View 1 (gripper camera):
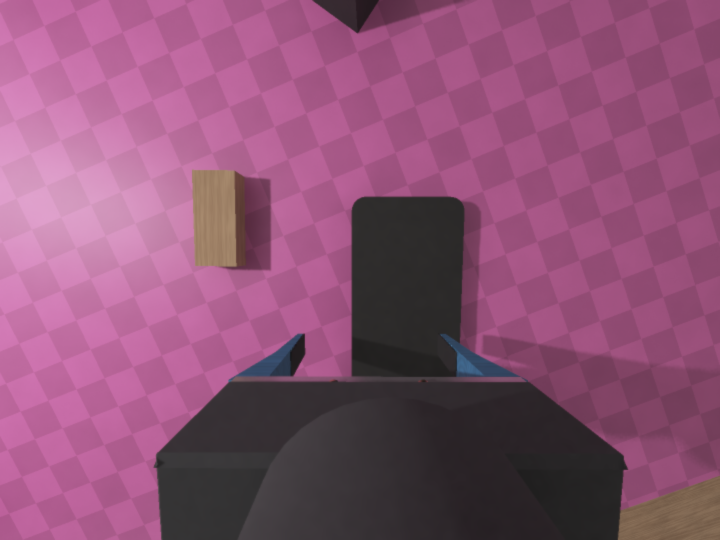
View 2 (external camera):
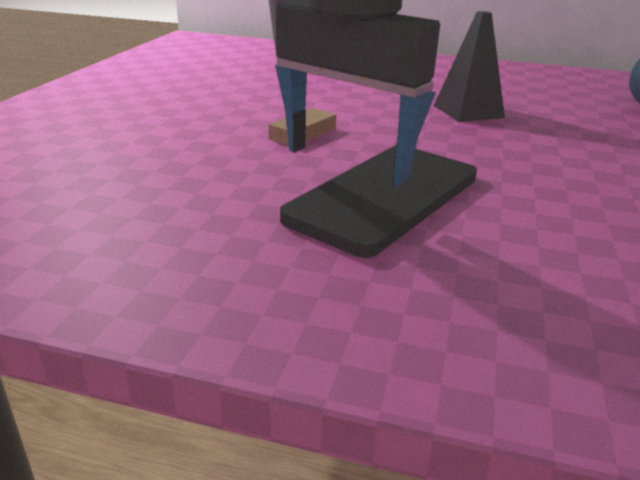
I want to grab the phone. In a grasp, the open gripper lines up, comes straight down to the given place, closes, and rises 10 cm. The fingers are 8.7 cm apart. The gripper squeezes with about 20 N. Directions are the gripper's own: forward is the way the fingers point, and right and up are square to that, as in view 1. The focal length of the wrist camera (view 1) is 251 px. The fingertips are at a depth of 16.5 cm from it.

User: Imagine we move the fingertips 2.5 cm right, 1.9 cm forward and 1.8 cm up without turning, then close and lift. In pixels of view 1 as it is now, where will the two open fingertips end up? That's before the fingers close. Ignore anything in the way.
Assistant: [345, 310] and [464, 310]

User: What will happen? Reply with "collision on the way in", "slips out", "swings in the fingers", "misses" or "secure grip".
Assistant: secure grip
